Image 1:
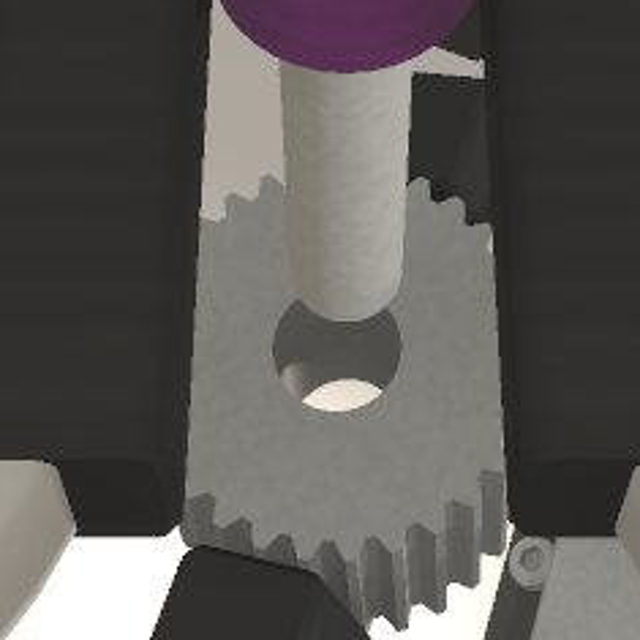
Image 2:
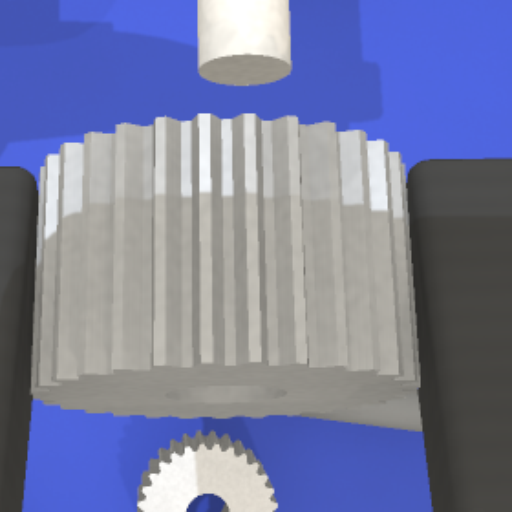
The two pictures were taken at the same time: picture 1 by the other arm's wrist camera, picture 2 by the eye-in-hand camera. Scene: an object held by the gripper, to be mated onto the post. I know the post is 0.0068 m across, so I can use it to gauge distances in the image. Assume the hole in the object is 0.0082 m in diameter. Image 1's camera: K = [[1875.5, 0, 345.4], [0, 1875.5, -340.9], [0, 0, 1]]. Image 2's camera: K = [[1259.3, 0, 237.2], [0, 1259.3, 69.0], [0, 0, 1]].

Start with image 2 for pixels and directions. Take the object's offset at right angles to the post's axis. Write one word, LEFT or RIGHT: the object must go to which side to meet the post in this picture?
RIGHT

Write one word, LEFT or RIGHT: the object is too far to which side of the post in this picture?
LEFT

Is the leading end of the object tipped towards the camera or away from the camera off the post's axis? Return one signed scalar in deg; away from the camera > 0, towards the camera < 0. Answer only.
+2.7

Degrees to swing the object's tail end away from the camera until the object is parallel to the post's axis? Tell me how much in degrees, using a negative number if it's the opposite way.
+2.7

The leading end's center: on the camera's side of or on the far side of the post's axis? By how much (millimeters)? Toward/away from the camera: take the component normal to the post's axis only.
0.0 mm
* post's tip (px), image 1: [345, 267]
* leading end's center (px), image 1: [336, 346]
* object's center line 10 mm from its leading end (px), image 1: [344, 408]
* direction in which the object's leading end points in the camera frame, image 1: [-0.04, -0.68, -0.73]
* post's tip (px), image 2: [244, 70]
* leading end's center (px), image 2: [222, 175]
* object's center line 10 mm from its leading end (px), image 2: [224, 316]
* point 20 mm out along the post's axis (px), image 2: [251, 348]
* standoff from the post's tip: 7.9 mm
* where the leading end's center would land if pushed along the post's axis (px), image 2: [220, 70]
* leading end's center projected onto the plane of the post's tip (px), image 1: [336, 293]

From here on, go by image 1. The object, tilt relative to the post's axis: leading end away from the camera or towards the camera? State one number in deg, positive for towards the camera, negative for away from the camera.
-1.0

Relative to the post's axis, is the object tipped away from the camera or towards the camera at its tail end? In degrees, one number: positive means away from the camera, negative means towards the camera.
-1.0

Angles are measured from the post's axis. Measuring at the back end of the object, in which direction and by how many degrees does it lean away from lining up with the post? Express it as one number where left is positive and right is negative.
-2.5°

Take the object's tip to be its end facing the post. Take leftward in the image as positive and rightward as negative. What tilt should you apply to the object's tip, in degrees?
-2.5°
